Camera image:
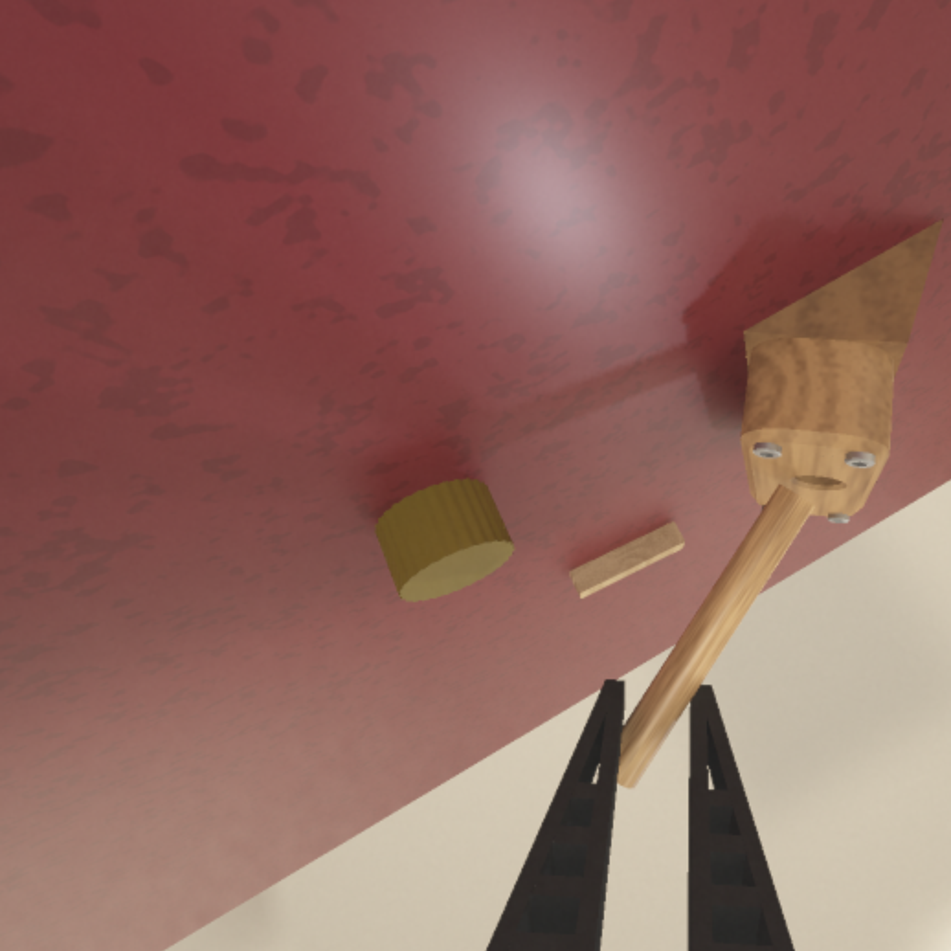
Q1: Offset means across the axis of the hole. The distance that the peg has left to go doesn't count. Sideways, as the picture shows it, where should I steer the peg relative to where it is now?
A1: Further right
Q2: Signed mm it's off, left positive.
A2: 4.2 mm
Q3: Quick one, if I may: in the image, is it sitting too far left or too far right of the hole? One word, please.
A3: left
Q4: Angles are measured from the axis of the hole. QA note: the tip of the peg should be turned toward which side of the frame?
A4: Left
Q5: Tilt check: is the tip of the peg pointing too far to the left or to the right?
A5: right
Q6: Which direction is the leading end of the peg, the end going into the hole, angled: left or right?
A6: right
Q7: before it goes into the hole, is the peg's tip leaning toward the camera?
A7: yes
